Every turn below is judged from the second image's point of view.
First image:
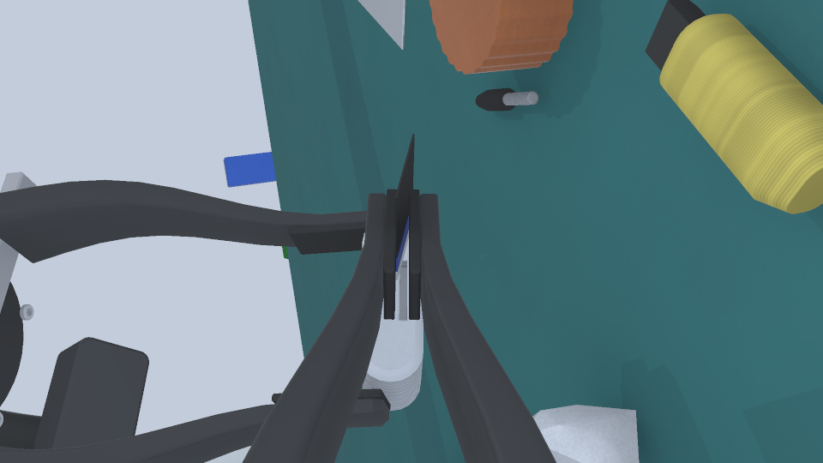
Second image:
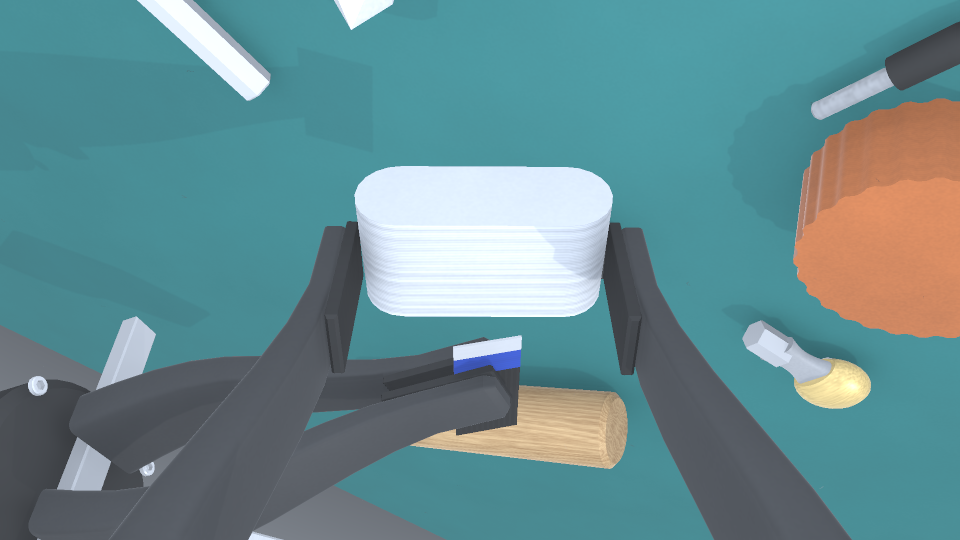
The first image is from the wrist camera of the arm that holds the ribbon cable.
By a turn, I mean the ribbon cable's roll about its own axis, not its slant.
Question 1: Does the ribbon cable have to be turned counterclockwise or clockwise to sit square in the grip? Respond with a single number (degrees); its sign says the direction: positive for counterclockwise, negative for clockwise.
-12.5
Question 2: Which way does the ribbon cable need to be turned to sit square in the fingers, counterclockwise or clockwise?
Clockwise
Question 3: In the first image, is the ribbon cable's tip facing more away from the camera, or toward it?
Away
